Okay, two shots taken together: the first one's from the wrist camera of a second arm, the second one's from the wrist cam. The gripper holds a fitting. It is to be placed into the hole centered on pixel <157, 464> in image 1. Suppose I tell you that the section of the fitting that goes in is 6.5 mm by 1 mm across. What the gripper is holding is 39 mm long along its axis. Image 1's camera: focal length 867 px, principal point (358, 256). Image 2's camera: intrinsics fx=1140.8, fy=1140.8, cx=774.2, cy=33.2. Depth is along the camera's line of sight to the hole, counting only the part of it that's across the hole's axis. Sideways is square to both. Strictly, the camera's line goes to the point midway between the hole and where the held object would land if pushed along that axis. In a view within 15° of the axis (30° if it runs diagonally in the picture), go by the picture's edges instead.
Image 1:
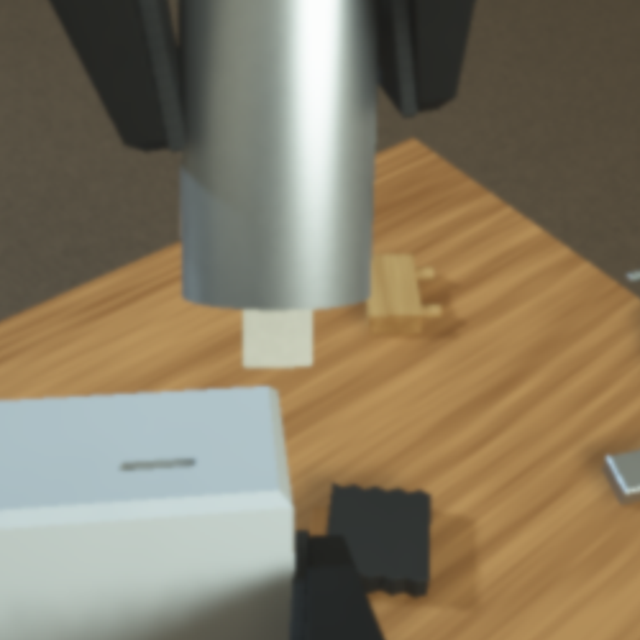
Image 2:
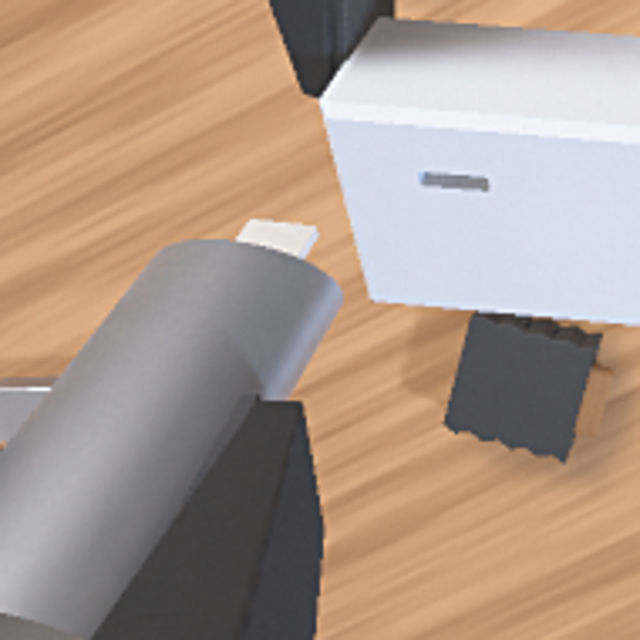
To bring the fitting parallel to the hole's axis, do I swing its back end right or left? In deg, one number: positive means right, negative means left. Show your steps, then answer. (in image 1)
Tip at (277, 365)
30 mm back along its center line: (279, 38)
If it were straight, that would be at (268, 38)
The difference has a component of 11.4 px right
At about 11.54 px/mm, that's 11.4 / 11.54 = 1.0 mm
Its back end leans asin(1.0 / 30) = 2° that way, so its tip points left
=> -2
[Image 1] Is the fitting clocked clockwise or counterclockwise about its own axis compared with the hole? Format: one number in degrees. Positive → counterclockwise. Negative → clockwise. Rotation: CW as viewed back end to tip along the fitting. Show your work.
Across its tip, its midline runs from (242, 366) to (311, 364)
Matched to the hole, that would run from (242, 366) to (311, 364)
So it's rolled about 0°
=> 0
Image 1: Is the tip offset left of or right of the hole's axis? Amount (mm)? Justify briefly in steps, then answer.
Tip at (277, 365), hole at (157, 464)
Gap along the axis ≈ 10.8 mm
Pushed straight in, it lands at (279, 469)
Its miss has a component of 121.8 px right
Scale that way ≈ 10.36 px/mm
Offset = 121.8 / 10.36 = 11.8 mm
=> Right, 11.8 mm
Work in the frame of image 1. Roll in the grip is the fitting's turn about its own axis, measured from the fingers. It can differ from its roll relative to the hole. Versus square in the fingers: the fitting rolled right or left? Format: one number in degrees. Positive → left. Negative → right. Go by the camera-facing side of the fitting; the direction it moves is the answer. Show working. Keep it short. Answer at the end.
Across its tip, its midline runs from (242, 366) to (311, 364)
Square in the fingers, that would run from (242, 365) to (311, 364)
So it's rolled about 1° right
=> -1
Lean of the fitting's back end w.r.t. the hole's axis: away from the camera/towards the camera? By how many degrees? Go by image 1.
0 deg
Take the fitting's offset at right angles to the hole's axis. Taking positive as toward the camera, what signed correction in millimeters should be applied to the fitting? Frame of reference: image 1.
-3.3 mm
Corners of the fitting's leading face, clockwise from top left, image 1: (242, 364), (310, 362), (311, 366), (242, 367)
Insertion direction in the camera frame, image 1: [0.00, 0.97, 0.23]
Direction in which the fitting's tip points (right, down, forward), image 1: [-0.03, 0.98, 0.22]
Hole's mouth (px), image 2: (453, 181)
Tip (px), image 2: (285, 226)
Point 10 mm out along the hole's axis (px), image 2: (418, 253)
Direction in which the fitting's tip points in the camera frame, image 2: [0.13, -0.57, 0.81]
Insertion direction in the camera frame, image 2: [0.10, -0.57, 0.82]
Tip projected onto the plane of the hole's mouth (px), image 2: (333, 150)
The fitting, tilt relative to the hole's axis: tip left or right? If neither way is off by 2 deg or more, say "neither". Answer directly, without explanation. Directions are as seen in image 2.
neither
